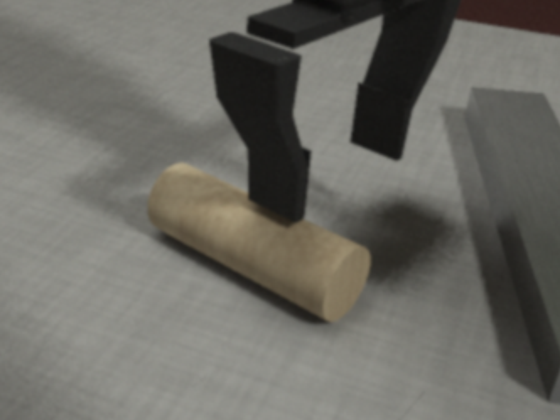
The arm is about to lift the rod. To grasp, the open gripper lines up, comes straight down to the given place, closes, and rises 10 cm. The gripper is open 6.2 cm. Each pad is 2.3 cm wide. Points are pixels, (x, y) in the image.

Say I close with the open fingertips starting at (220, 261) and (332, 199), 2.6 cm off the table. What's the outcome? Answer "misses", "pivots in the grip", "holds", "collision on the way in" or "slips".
slips
